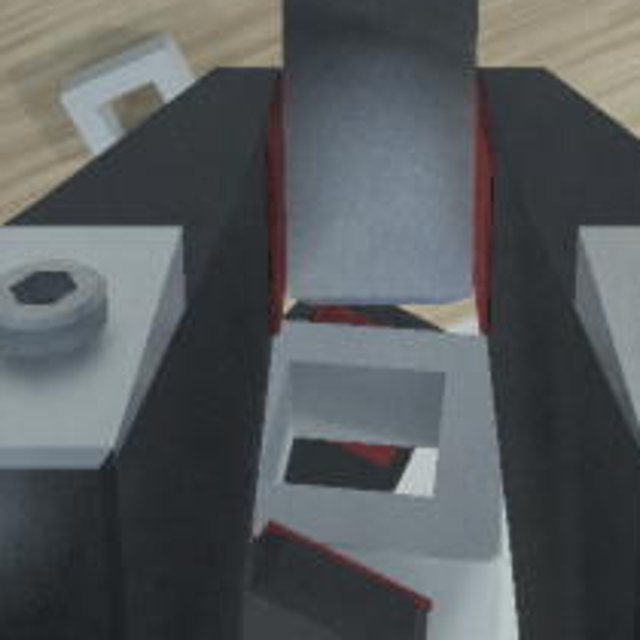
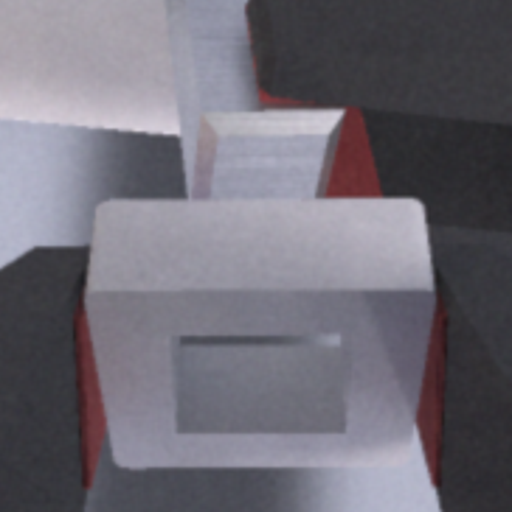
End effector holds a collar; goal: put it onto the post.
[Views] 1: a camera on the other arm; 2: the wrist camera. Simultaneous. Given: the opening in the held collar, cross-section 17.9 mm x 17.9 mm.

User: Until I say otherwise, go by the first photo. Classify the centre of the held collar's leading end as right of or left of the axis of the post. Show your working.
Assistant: Leading end at (356, 423), post at (379, 268)
Gap along the axis ≈ 20.5 mm
Pushed straight on, it lands at (355, 249)
Its miss has a component of 24.6 px left
Scale that way ≈ 9.87 px/mm
Offset = 24.6 / 9.87 = 2.5 mm
=> left

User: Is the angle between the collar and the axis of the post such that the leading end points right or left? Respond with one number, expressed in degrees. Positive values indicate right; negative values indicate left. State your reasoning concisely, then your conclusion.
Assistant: Leading end at (356, 423)
10 mm back along its center line: (357, 495)
If it were straight, that would be at (356, 503)
The difference has a component of 1.2 px right
At about 9.15 px/mm, that's 1.2 / 9.15 = 0.1 mm
Its back end leans asin(0.1 / 10) = 1° that way, so its leading end points left
=> -1

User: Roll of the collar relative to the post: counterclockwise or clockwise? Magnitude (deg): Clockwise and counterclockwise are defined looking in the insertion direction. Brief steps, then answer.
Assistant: Across its leading end, its midline runs from (210, 411) to (506, 435)
Matched to the post, that would run from (206, 425) to (505, 422)
So it's rolled about 7° counterclockwise
=> counterclockwise, 7°

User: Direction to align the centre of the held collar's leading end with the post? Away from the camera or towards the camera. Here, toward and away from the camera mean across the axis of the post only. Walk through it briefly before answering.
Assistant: The first photo: leading end at (356, 423), post at (379, 268)
The second photo: leading end at (259, 297), post at (267, 173)
Let g be the gap along the axis, d the offset away from the first photo's camera, and s the offset to the right in the first photo
s ≈ -2.5 mm
In the first photo it looks 15.9 mm out along the axis: 0.87 g - 0.49 d - 0.01 s = 15.9
In the second photo it looks -3.2 mm across the axis (right is positive): -0.97 d - 0.26 s = -3.2
Solving: g = 20.5 mm, d = 4.0 mm
=> towards

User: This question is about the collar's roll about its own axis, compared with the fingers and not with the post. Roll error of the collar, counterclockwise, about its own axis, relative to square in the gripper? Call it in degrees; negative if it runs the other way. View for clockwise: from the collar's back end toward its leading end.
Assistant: 0

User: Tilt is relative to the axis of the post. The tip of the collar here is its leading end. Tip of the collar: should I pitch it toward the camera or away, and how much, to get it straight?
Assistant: Away, 7°

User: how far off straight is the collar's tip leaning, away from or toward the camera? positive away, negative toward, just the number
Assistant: -7°
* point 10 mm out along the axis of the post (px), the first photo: (379, 357)
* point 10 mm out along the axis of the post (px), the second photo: (278, 236)
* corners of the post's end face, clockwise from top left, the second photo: (218, 135), (328, 134), (312, 208), (208, 210)
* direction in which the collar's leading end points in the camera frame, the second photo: [0.00, -0.71, 0.71]
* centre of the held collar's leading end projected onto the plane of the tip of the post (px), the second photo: (237, 159)

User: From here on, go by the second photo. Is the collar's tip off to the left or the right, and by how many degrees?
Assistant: The right, 7°

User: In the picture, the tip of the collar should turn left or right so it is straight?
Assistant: left
